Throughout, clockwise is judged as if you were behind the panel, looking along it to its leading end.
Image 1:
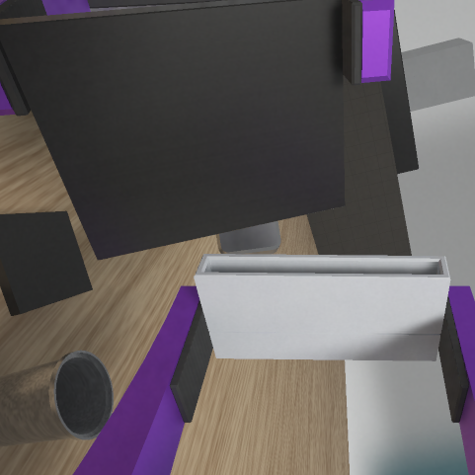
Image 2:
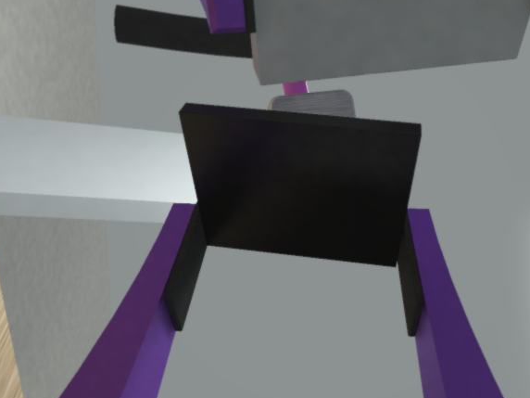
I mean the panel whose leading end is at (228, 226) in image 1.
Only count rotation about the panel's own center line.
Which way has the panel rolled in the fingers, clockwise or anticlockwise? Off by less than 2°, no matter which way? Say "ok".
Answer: anticlockwise

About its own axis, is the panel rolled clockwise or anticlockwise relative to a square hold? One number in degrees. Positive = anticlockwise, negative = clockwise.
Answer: 7
